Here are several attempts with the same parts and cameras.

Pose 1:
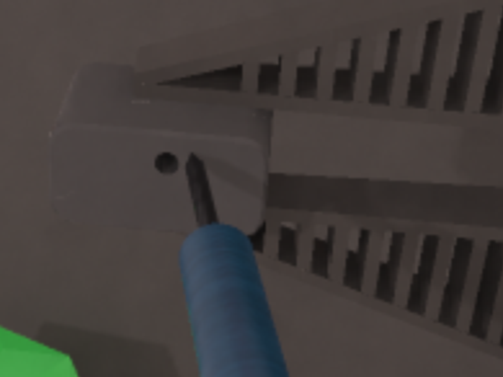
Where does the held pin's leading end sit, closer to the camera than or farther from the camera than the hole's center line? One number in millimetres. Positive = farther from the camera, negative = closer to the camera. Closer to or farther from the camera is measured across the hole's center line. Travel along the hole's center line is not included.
-3.0
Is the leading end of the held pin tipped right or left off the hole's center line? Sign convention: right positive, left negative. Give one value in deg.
-11
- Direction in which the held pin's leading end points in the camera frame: [-0.15, -0.57, 0.81]

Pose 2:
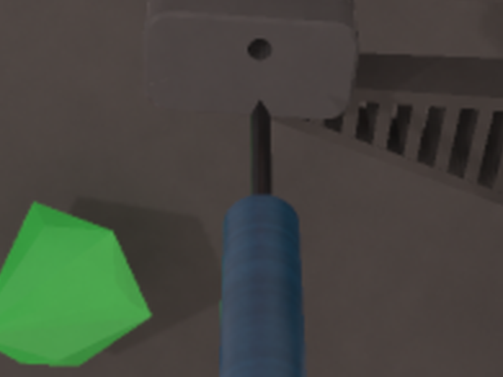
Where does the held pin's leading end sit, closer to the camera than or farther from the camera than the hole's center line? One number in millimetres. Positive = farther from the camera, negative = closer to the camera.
0.0
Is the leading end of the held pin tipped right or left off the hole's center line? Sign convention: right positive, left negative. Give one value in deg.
0
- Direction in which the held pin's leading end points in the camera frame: [0.00, -0.68, 0.73]

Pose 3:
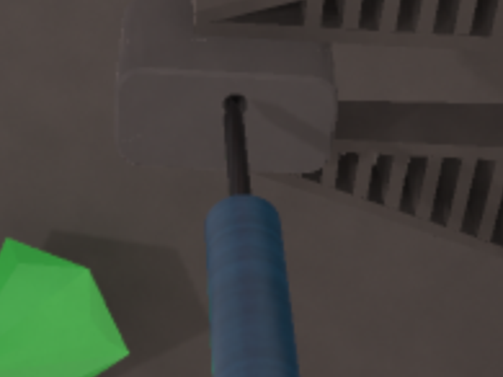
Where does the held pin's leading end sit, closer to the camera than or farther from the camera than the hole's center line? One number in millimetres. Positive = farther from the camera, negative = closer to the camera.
-3.4
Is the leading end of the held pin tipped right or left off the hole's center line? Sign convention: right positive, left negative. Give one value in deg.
-2
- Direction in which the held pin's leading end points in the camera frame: [-0.06, -0.68, 0.73]

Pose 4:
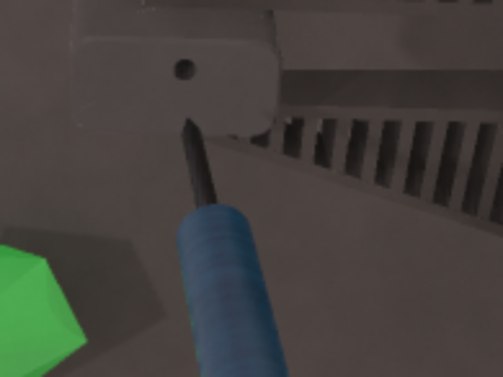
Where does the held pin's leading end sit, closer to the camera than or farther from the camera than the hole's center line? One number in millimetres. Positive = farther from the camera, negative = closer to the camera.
-1.1
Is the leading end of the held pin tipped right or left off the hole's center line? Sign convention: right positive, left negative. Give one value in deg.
-4
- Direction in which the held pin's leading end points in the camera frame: [-0.15, -0.64, 0.75]

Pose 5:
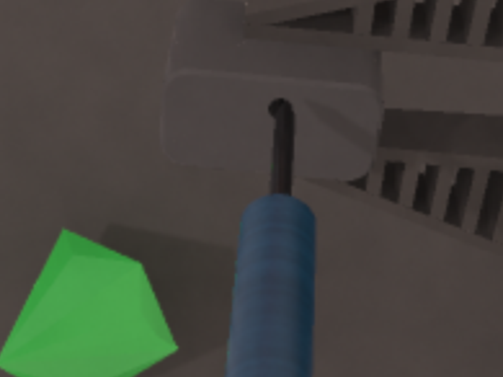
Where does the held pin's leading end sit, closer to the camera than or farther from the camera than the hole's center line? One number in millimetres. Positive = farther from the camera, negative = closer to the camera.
-4.4
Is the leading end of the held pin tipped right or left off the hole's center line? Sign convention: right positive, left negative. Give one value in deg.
0
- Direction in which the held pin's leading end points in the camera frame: [0.05, -0.68, 0.73]

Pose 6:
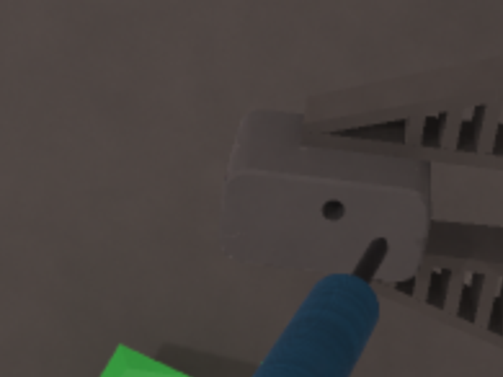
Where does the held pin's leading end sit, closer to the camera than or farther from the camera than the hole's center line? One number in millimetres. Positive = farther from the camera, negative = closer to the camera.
0.4
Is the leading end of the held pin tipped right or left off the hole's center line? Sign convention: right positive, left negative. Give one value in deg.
10
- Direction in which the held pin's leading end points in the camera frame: [0.28, -0.38, 0.88]

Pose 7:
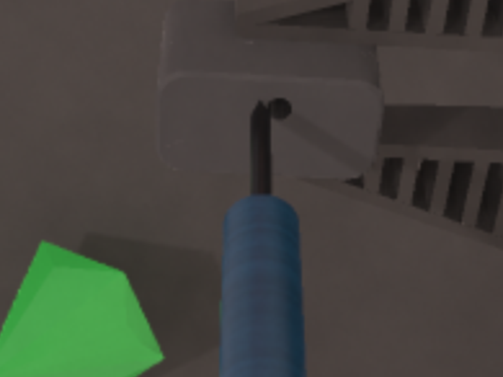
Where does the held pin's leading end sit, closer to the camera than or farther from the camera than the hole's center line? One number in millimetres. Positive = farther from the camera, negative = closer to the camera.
-1.7
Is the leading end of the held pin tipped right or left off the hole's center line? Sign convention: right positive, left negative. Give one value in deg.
0
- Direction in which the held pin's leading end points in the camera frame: [0.00, -0.68, 0.73]
